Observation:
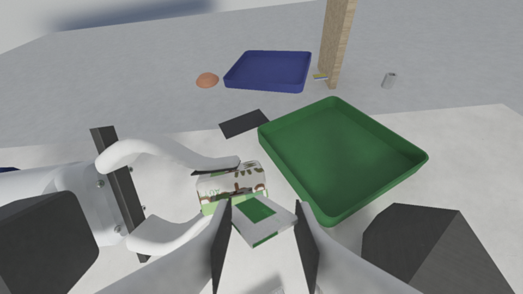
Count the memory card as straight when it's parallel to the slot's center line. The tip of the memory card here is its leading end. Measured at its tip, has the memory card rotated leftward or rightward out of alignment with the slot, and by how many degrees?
Leftward, 22°
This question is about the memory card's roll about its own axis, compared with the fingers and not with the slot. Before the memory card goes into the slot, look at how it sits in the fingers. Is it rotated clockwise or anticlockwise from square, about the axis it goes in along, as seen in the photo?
It's rotated anticlockwise from square.
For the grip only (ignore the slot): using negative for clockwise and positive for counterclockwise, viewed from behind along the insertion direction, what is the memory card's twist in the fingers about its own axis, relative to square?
11°
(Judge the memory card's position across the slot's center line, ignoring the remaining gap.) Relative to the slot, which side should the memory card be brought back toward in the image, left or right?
Left
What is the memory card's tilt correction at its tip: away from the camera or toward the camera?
The tip needs 3° toward the camera.
